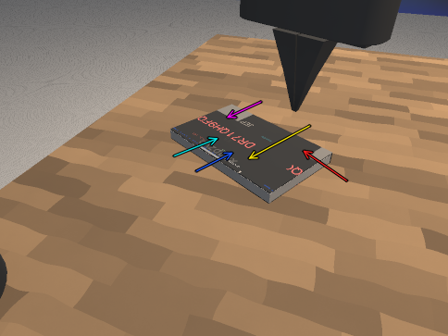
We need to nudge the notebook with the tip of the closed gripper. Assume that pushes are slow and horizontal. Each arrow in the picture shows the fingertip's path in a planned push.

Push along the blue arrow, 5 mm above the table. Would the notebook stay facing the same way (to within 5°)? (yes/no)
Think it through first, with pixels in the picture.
The push goes from (196, 171) to (231, 153).
In the picture, it goes mostly right.
The center of mass is at (247, 145).
The push's line passes through the center of mass.
Pushing right, through the center of mass, slides it with almost no turn.
Answer: yes
